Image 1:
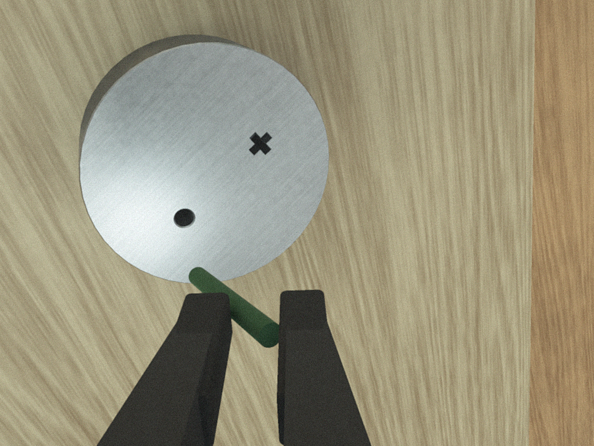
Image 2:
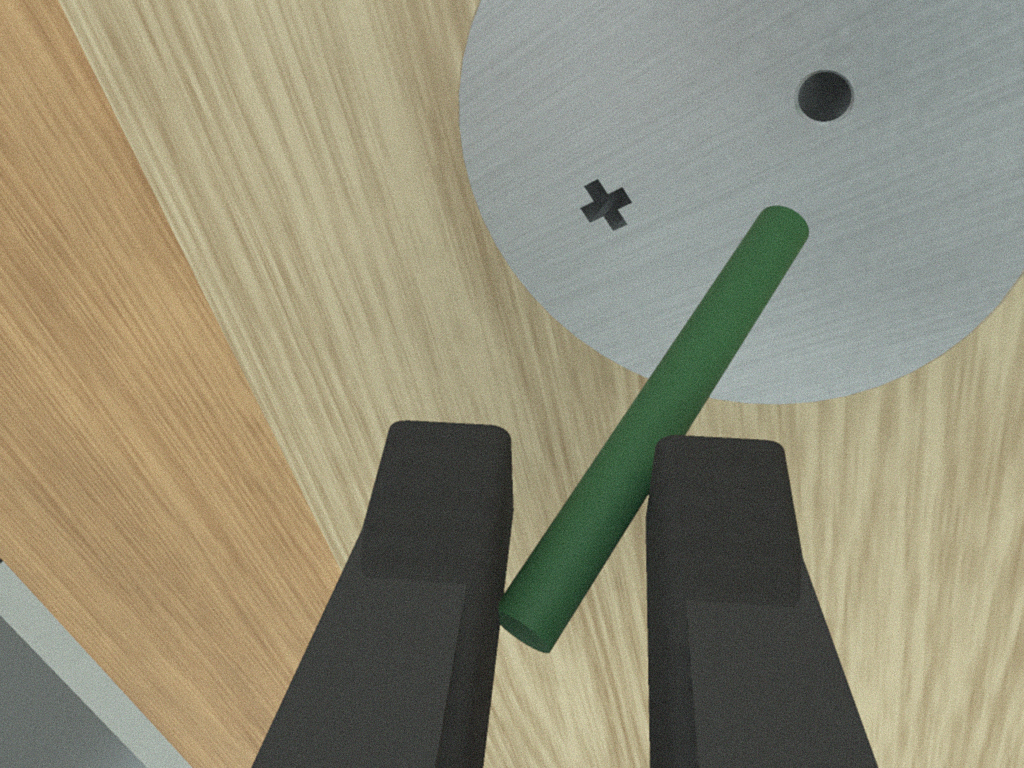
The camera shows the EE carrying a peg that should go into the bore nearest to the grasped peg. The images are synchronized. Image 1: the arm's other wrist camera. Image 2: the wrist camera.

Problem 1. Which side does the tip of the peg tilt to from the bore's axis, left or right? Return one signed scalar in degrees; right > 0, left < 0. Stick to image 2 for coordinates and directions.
5
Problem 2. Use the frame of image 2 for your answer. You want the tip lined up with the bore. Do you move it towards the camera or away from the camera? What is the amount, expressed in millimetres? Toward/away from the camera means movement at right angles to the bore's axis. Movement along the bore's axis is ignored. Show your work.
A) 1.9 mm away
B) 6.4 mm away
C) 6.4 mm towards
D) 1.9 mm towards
Image 2: tip at (783, 226), bore at (823, 98)
Image 1: tip at (197, 275), bore at (184, 218)
Let g be the gap along the axis, d the offset away from image 2's camera, and s the offset to the right in image 2
s ≈ 2.0 mm
In image 2 it looks 10.5 mm out along the axis: 0.4 g + 0.92 d - 0.02 s = 10.5
In image 1 it looks 14.3 mm out along the axis: 0.44 g - 0.81 d - 0.4 s = 14.3
Solving: g = 30.8 mm, d = -1.9 mm
Answer: A
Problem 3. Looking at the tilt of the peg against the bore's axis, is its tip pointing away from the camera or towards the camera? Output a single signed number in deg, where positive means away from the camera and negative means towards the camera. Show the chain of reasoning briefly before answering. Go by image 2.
If it were straight, the peg would be seen about 31° from end-on
It's seen about 47° from end-on
Its rear end leans 47 - 31 = 16° away from the camera, so its tip points towards the camera
Answer: -16
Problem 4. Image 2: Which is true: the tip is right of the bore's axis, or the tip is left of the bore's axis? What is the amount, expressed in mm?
2.0 mm right
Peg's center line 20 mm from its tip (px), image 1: (226, 299)
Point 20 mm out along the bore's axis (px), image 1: (197, 248)
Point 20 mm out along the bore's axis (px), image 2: (782, 179)
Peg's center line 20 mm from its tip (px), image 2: (674, 394)
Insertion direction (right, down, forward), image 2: [0.44, -0.61, 0.66]
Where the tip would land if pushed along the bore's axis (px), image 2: (848, 89)
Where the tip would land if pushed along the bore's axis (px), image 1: (177, 224)
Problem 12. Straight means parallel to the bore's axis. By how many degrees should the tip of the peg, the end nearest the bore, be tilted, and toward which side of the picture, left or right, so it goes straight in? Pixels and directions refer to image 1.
11° to the right
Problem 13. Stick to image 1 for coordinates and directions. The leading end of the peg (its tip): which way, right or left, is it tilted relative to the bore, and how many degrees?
Left, 11°
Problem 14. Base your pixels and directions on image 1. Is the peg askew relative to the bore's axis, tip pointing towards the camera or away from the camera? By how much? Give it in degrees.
11 degrees away
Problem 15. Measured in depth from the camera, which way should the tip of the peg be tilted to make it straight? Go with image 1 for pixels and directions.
Toward the camera
